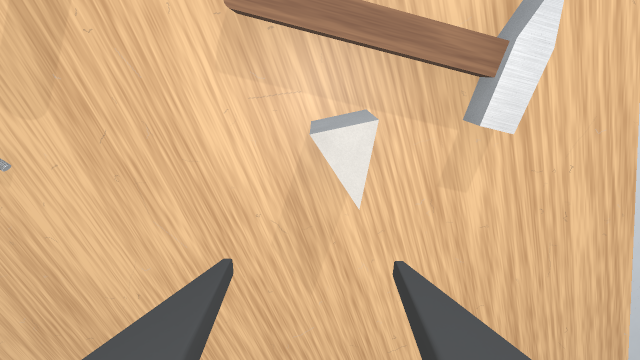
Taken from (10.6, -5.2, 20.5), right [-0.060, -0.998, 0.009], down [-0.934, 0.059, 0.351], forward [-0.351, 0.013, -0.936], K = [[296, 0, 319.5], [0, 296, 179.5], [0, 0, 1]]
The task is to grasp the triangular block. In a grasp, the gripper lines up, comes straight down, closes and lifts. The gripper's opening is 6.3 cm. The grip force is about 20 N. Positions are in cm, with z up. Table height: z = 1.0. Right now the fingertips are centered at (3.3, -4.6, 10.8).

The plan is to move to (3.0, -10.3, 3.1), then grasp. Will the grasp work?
No

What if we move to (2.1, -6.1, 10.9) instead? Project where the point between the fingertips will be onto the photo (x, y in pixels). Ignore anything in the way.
(353, 292)

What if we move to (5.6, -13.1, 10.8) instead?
(544, 202)

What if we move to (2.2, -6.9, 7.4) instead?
(360, 242)

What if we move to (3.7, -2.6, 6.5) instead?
(276, 211)

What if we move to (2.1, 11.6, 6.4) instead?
(23, 252)

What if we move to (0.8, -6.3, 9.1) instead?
(353, 285)

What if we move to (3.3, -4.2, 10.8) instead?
(303, 267)
